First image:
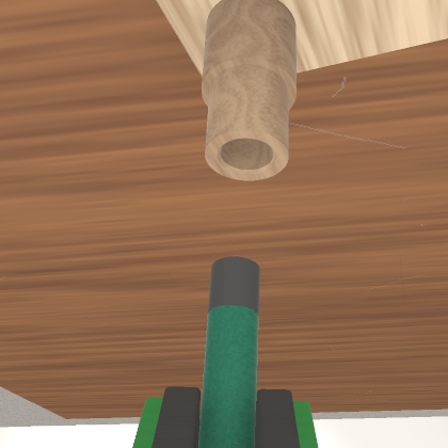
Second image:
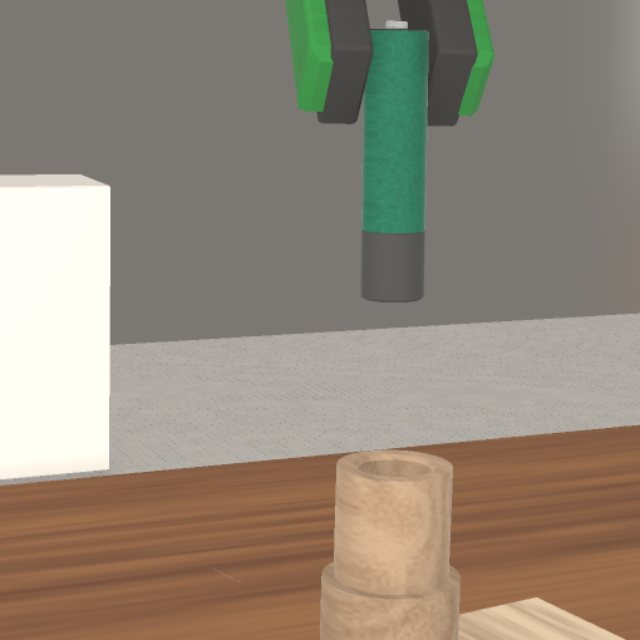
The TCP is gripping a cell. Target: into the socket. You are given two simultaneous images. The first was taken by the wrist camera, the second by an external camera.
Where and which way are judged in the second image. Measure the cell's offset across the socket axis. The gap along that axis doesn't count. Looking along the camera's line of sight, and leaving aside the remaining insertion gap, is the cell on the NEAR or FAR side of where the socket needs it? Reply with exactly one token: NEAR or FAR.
NEAR

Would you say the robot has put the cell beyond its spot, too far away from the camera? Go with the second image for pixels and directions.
No

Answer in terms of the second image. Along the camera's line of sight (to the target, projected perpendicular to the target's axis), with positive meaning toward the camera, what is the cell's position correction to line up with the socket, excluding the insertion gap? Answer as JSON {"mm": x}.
{"mm": -1}

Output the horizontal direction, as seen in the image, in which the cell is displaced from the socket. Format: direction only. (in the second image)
left

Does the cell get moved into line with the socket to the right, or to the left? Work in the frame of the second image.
right

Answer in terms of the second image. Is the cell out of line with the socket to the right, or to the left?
left

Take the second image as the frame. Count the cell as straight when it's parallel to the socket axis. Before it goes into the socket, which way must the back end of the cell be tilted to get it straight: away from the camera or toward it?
The back end must be tilted 2° toward the camera.

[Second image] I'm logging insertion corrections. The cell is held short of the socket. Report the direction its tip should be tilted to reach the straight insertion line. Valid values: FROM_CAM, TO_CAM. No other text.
FROM_CAM
